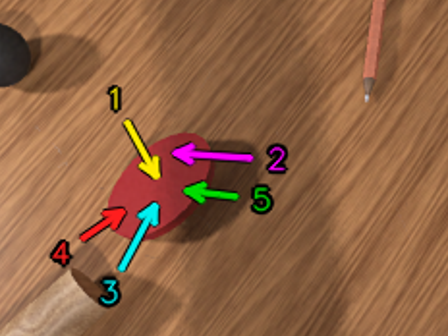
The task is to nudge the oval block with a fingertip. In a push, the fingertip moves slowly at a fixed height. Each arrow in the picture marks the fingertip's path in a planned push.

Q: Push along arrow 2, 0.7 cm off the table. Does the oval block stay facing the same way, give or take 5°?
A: No
